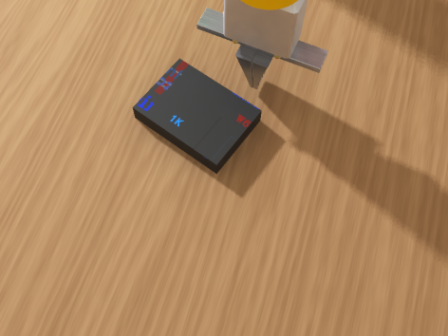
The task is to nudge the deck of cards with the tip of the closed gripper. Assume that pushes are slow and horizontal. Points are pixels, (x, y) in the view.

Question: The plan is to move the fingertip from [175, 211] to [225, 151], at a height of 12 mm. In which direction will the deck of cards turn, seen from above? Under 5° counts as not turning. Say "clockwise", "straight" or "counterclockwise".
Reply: counterclockwise
